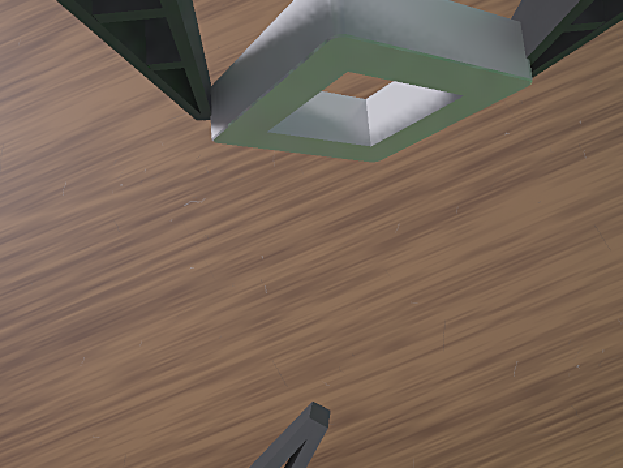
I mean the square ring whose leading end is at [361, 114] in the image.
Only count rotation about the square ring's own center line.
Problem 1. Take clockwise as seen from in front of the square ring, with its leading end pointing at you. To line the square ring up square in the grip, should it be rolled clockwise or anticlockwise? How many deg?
Anticlockwise, 31°

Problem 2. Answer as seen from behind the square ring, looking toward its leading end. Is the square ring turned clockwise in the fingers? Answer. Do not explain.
No
